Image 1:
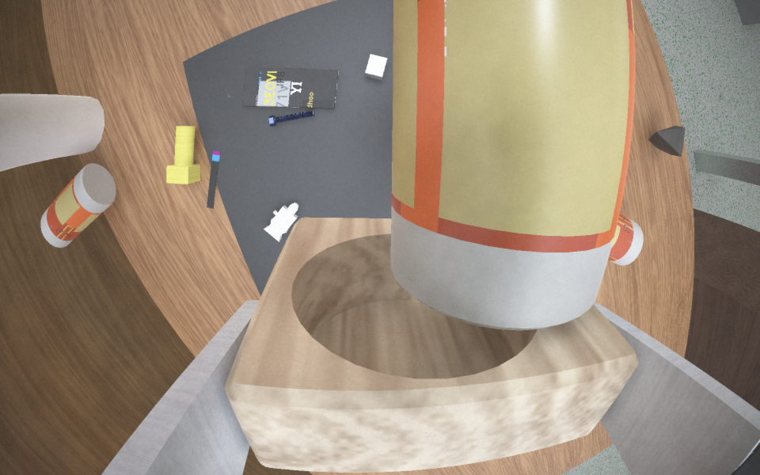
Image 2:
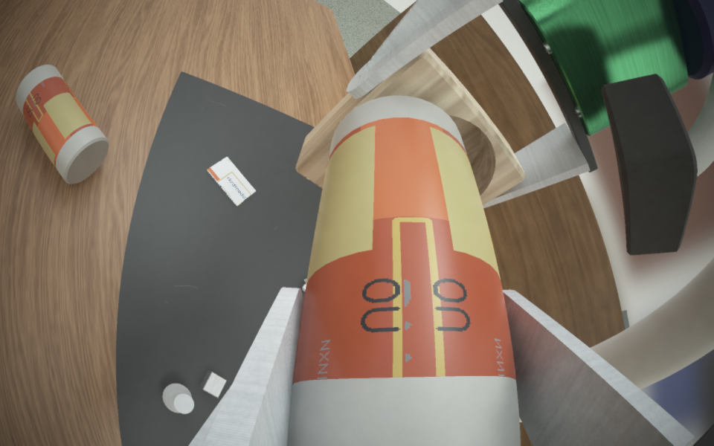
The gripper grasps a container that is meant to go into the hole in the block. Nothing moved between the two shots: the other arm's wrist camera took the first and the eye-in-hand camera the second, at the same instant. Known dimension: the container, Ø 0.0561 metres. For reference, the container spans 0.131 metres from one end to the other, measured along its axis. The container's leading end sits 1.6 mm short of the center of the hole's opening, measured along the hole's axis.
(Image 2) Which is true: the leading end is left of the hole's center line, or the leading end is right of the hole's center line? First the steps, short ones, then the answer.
Leading end at (396, 151), hole at (432, 172)
Gap along the axis ≈ 1.6 mm
Pushed straight in, it lands at (396, 148)
Its miss has a component of 32.0 px left
Scale that way ≈ 2.21 px/mm
Offset = 32.0 / 2.21 = 14.5 mm
Answer: left

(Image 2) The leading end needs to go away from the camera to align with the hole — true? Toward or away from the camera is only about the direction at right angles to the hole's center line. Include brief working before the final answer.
Image 2: leading end at (396, 151), hole at (432, 172)
Image 1: leading end at (495, 270), hole at (418, 283)
Let g be the gap along the axis, d the offset away from image 2's camera, and s the offset to the right in image 2
s ≈ -14.5 mm
In image 2 it looks -12.2 mm out along the axis: 0.64 g + 0.77 d + 0.06 s = -12.2
In image 1 it looks 20.1 mm across the axis (right is positive): -0.94 d - 0.35 s = 20.1
Solving: g = 1.5 mm, d = -16.0 mm
Answer: yes

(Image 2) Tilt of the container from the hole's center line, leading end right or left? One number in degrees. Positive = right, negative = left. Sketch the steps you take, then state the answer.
Leading end at (396, 151)
50 mm back along its center line: (402, 248)
If it were straight, that would be at (403, 243)
The difference has a component of 2.9 px left
At about 3.14 px/mm, that's 2.9 / 3.14 = 0.9 mm
Its rear end leans asin(0.9 / 50) = 1° that way, so its leading end points right
Answer: +1

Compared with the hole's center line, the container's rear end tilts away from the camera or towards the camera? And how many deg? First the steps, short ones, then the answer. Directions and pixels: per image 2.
If it were straight, the container would be seen about 35° from end-on
It's seen about 38° from end-on
Its rear end leans 38 - 35 = 3° away from the camera, so its leading end points towards the camera
Answer: 3 deg away
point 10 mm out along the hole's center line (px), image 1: (422, 247)
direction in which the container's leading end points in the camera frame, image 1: [-0.01, 0.93, 0.37]
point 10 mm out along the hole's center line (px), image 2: (435, 186)
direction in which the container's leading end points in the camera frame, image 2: [0.05, -0.78, 0.62]
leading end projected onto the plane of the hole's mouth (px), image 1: (493, 275)

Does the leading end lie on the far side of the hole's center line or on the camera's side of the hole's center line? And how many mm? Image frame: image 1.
10.7 mm to the far side

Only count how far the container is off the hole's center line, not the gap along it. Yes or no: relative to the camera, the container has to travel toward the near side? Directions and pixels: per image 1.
Yes
